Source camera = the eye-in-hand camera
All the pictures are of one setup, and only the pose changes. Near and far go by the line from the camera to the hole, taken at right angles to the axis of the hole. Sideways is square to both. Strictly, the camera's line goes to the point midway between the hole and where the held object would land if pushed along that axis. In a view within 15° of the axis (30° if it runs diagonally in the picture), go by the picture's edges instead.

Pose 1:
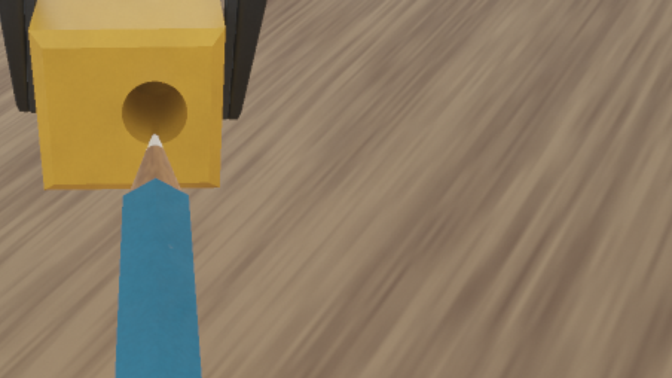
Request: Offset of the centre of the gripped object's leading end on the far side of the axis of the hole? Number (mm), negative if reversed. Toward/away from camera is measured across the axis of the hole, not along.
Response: 0.0
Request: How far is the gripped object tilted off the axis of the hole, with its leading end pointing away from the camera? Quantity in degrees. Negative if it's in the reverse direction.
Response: 0.0

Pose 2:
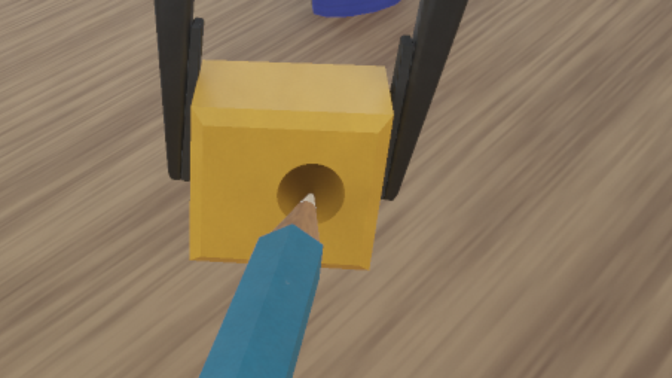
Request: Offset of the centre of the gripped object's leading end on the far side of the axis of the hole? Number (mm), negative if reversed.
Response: 0.2
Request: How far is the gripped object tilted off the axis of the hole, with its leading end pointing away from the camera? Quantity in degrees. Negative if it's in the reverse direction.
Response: 6.6

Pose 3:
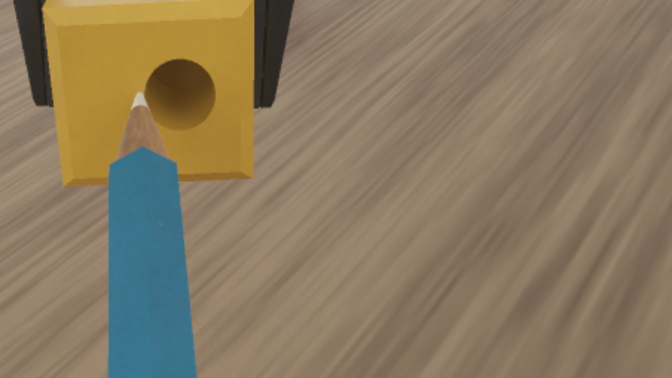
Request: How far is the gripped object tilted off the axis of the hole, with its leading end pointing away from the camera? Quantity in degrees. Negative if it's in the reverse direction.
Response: -9.6

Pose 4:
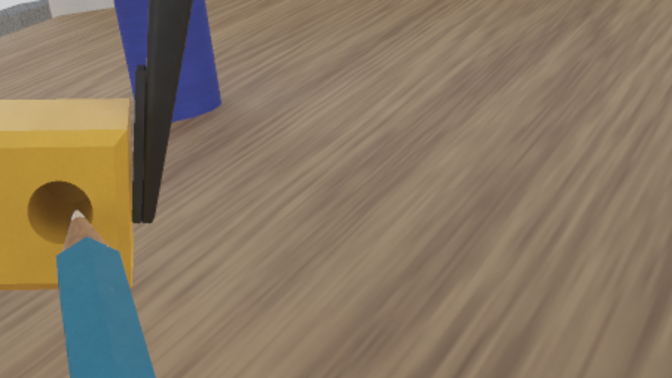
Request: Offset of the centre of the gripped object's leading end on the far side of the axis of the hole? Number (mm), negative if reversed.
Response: -0.8

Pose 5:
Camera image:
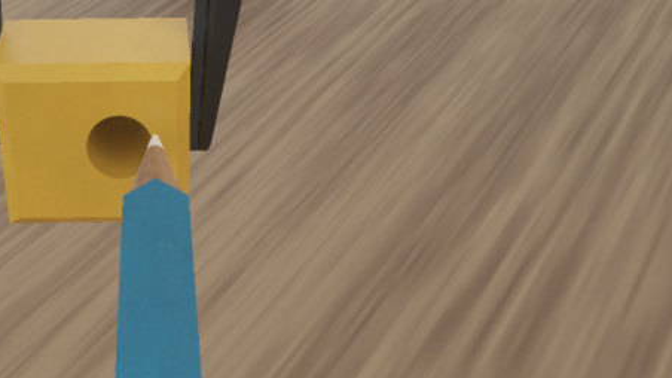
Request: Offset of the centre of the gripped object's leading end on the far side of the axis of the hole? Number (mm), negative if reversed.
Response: -3.4
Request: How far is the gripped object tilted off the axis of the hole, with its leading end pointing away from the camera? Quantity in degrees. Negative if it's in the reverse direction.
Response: 0.0

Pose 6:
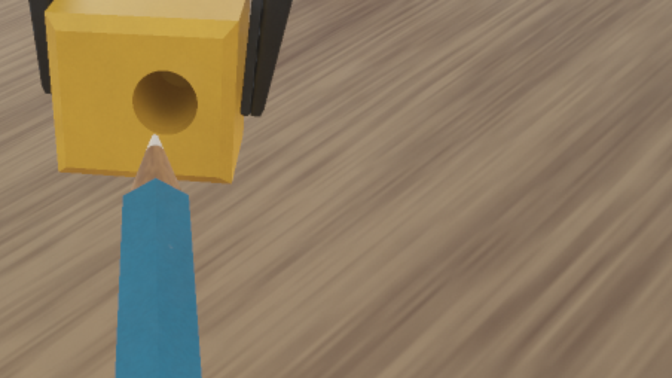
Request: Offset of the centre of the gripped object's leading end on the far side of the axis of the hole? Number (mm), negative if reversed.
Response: 1.6
